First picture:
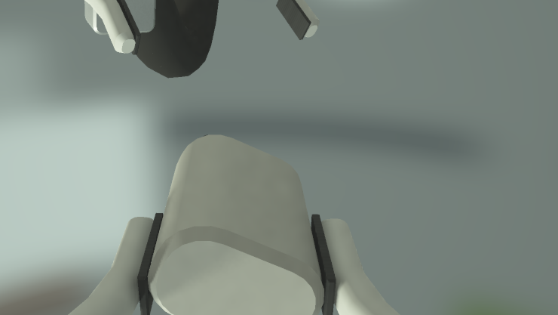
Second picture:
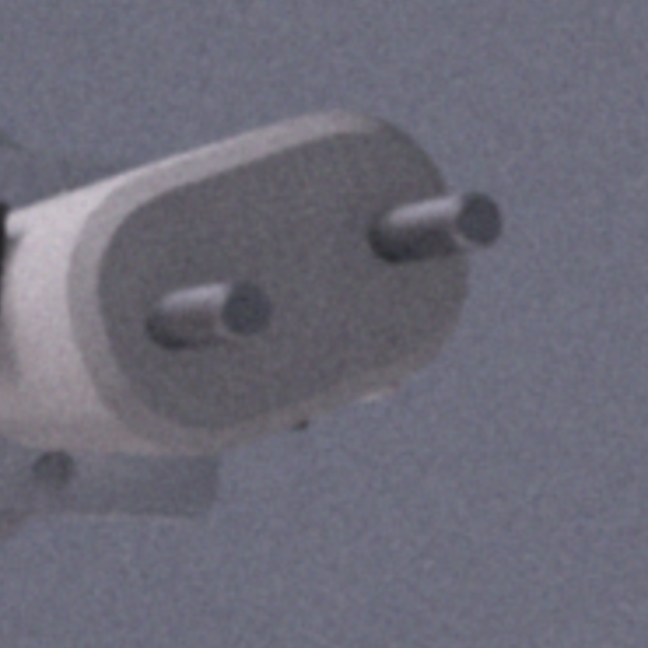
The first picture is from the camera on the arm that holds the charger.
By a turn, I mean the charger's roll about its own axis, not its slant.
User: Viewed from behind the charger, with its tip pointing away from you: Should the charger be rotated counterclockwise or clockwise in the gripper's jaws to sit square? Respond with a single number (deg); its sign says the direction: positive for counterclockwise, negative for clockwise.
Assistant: 25
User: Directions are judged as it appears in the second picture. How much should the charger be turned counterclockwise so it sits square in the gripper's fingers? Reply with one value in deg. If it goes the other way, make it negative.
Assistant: -25
